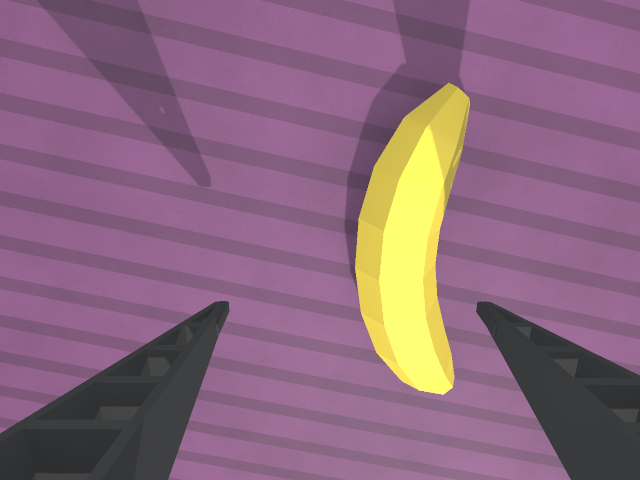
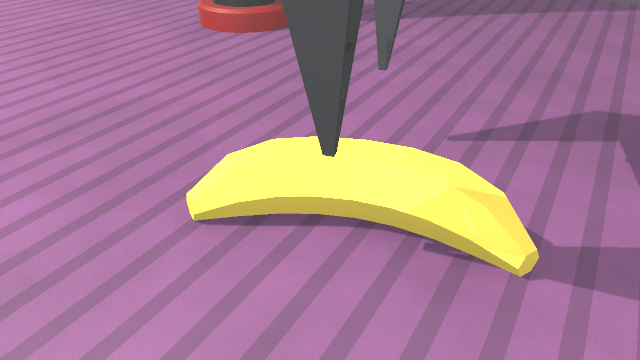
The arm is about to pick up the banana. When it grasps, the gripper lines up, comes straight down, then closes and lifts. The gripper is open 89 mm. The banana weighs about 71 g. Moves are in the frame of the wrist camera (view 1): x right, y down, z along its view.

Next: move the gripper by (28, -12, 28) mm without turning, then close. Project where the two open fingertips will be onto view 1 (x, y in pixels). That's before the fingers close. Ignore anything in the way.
(309, 267) and (518, 267)

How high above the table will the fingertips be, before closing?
9 mm

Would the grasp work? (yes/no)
yes
